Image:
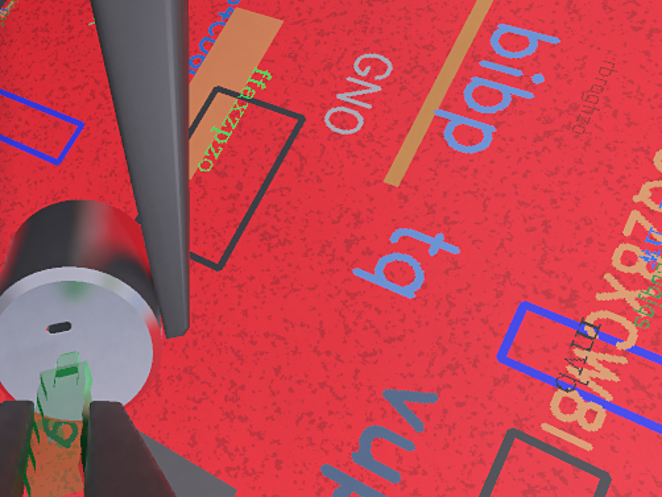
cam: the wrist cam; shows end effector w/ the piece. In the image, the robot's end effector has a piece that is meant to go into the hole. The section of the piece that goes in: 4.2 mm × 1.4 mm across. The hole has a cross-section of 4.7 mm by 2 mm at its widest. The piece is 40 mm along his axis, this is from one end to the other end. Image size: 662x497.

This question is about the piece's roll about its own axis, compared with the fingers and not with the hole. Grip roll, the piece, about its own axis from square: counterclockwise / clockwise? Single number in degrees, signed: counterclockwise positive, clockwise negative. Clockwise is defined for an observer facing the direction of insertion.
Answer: +15
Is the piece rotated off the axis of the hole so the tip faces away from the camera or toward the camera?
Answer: Away
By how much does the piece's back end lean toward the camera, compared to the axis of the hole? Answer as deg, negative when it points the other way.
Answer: +8
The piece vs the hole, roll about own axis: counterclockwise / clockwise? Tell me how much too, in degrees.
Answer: Counterclockwise, 1°
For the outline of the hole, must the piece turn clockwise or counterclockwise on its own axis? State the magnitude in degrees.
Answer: Clockwise, 1°
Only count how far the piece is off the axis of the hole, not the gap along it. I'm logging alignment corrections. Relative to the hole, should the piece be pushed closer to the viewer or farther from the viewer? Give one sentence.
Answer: It should be pushed farther from the viewer.
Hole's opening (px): (59, 328)
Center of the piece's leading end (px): (68, 355)
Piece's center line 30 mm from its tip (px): (58, 446)
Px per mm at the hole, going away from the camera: 4.5
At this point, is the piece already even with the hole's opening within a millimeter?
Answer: No
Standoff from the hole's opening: 10 mm
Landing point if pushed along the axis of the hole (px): (72, 325)
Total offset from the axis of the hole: 3 mm
